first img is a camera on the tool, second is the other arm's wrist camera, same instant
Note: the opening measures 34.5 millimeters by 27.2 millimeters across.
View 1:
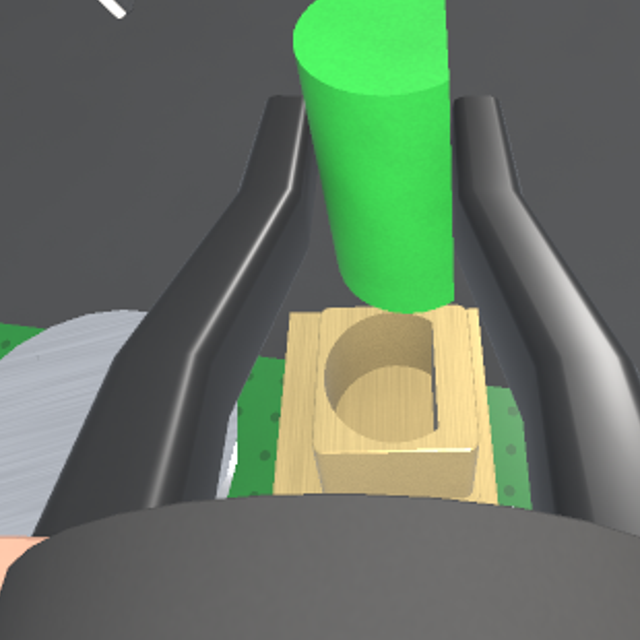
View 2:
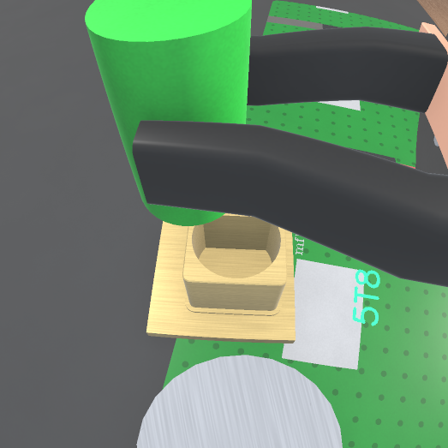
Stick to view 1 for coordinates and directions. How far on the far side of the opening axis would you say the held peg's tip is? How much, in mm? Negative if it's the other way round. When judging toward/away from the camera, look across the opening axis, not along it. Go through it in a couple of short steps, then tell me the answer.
View 1: leading end at (409, 250), opening at (394, 373)
View 2: leading end at (190, 181), opening at (236, 237)
Let g be the gap along the axis, d the offset away from view 1's camera, and s the offset to the right in view 1
s ≈ 4.4 mm
In view 1 it looks 27.2 mm out along the axis: 0.47 g + 0.88 d - 0.02 s = 27.2
In view 2 it looks -16.0 mm across the axis (right is positive): -1.0 d - 0.01 s = -16.0
Solving: g = 28.2 mm, d = 16.0 mm
So: 16.0
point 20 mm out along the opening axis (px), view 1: (392, 329)
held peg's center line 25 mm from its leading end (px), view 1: (403, 178)
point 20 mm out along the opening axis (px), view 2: (237, 207)
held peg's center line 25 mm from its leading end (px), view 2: (183, 127)
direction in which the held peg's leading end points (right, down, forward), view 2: [0.03, 0.47, 0.88]
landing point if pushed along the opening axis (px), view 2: (196, 226)
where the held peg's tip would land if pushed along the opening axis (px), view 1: (410, 315)
